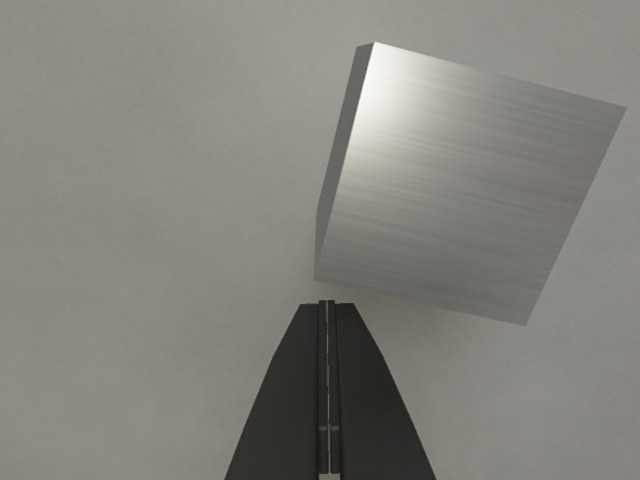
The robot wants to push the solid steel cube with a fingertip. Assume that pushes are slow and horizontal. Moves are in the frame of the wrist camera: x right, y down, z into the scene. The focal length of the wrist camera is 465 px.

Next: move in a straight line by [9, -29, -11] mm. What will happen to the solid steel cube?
It slides, and turns clockwise by about 10° (seen from above).

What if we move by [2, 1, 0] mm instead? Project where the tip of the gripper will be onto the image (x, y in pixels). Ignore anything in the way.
[333, 327]
